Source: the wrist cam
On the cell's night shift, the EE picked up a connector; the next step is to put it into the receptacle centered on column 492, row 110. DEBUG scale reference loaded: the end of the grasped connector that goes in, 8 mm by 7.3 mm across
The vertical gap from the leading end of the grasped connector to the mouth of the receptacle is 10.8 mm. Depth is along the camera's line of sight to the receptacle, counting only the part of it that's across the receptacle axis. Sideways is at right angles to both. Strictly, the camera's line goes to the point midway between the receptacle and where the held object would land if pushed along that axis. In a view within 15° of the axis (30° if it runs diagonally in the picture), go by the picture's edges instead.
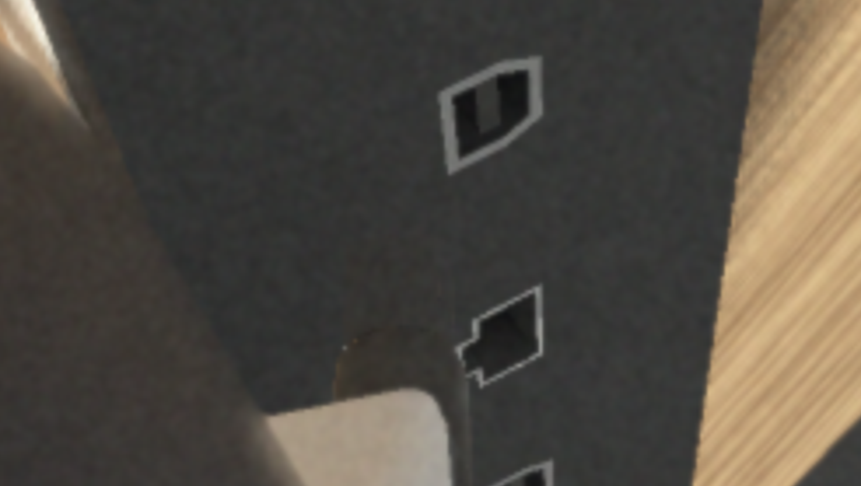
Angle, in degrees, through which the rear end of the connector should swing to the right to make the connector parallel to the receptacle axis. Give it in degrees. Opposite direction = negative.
23
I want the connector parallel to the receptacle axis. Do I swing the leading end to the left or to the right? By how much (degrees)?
23 degrees left
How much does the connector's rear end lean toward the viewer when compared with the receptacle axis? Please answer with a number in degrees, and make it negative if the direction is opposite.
20
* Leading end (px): (403, 266)
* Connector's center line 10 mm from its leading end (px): (402, 353)
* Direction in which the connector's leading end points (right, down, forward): [0.01, -0.77, 0.64]
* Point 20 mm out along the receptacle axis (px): (616, 261)
